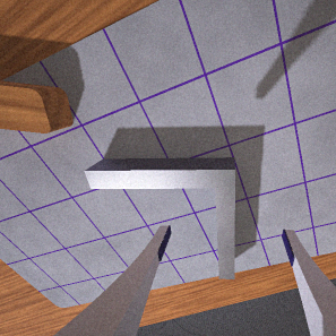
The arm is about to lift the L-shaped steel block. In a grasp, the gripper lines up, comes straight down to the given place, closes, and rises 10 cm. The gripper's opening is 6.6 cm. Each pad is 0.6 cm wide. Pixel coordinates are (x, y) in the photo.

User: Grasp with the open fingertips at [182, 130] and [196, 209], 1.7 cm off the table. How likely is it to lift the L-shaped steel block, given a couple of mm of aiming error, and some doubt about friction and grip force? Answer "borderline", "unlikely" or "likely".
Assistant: borderline
